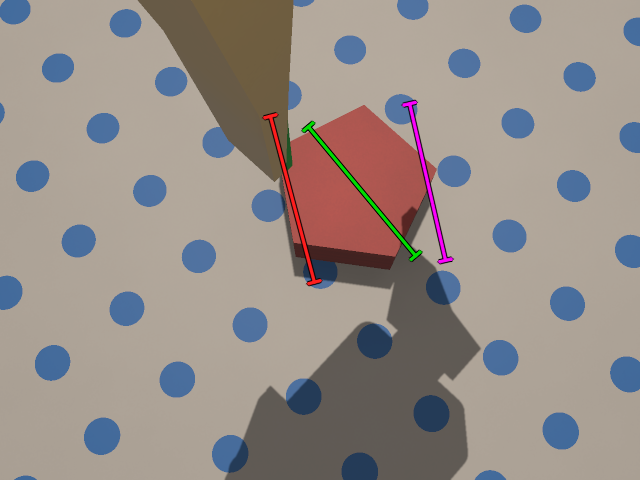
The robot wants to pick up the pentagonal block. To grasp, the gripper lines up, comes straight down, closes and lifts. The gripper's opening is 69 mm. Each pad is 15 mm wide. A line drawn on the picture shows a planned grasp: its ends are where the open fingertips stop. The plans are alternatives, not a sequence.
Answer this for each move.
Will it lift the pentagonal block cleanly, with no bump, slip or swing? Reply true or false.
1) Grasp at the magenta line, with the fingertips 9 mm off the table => false
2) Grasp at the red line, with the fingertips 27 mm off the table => false
